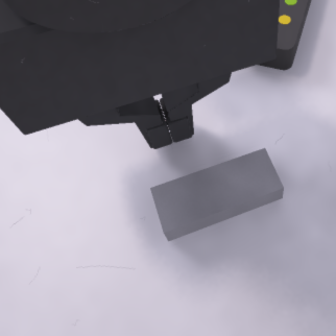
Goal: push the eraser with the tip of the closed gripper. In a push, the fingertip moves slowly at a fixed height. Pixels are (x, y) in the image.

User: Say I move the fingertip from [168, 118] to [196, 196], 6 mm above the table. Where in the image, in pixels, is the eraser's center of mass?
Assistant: [218, 193]

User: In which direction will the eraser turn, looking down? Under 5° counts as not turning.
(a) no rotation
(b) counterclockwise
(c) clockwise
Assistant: b
